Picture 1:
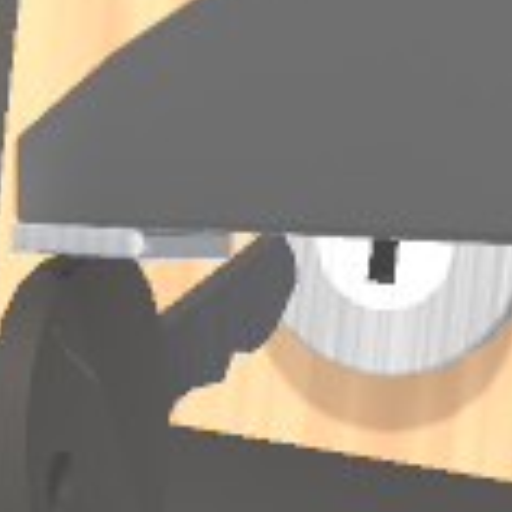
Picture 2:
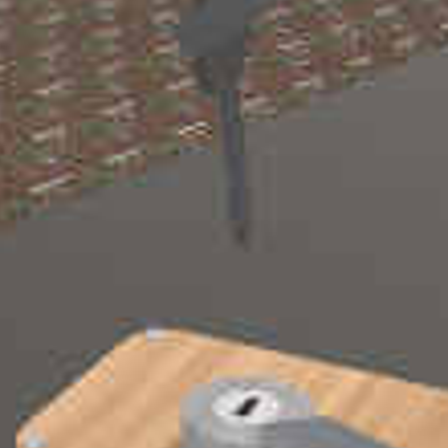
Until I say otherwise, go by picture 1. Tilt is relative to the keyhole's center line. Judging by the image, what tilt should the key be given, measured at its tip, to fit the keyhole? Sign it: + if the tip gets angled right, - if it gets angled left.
-2°

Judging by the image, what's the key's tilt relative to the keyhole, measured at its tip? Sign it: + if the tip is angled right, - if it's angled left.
2°

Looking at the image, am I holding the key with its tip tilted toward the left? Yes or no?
No

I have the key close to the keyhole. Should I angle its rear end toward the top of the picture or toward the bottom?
Top

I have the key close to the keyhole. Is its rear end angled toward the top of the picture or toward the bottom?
Bottom

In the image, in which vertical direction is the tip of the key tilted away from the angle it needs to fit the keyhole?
Up

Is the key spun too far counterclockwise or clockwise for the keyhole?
Counterclockwise

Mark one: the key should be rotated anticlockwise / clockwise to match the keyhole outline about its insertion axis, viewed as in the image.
clockwise

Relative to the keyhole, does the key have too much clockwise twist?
No.

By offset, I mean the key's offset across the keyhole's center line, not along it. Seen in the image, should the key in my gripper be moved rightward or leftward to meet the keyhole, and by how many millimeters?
Rightward, 0.9 mm
